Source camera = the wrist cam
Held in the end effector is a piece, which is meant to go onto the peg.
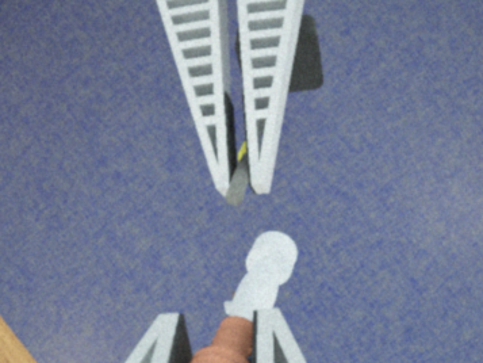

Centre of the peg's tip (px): [234, 197]
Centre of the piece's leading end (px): [275, 250]
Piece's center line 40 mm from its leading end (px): [238, 336]
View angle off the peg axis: 19°
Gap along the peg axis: 8.4 mm
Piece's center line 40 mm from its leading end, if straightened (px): [271, 321]
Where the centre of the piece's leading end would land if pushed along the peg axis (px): [276, 239]
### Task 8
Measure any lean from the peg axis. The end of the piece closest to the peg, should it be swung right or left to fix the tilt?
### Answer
It should be swung left.
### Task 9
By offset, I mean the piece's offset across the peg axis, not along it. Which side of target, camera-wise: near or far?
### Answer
Far.
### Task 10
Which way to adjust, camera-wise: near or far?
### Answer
Near.
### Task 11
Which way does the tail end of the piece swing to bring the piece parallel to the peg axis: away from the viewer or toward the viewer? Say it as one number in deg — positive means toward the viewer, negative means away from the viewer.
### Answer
10
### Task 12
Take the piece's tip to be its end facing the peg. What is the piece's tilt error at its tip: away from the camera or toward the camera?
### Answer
The tip is off by 10° toward the camera.
